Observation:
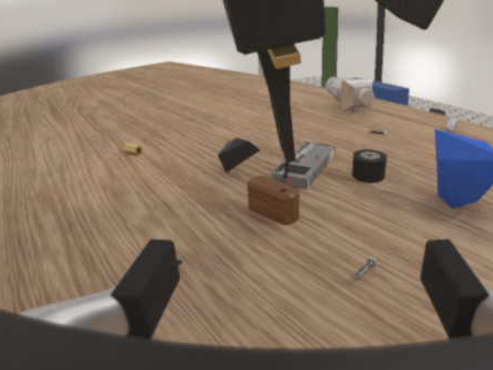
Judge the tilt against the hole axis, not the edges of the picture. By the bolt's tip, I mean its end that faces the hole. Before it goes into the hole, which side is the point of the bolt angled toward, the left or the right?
It's angled toward the left.
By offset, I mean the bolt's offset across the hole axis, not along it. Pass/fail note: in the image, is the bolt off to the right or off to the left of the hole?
Off to the right
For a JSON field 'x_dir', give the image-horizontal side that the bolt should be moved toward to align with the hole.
left
